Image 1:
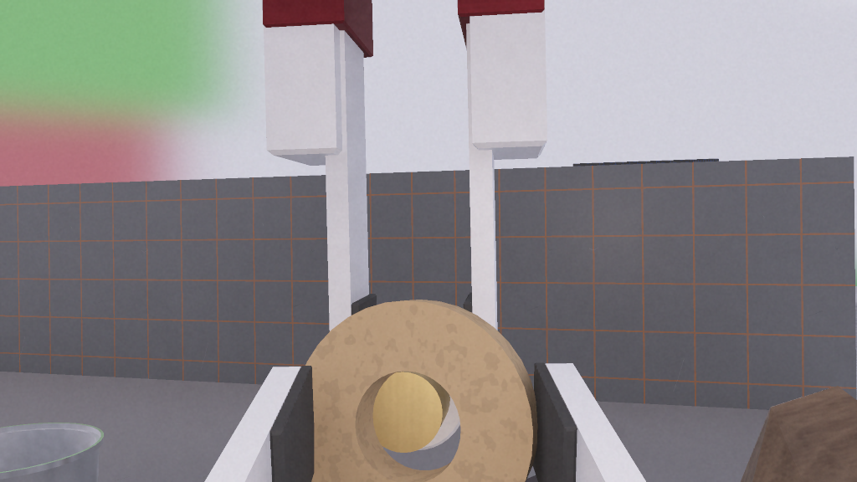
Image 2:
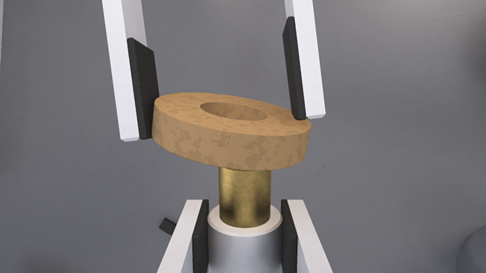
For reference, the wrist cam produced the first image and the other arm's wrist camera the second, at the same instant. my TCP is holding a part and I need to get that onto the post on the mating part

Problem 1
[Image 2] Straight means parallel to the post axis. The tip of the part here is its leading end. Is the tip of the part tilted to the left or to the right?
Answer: The tip is tilted to the left.

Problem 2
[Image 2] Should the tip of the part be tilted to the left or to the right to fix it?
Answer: The tip should be tilted to the right.

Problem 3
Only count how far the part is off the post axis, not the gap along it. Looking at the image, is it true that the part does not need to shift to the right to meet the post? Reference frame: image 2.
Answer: No

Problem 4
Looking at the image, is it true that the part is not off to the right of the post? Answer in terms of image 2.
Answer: Yes
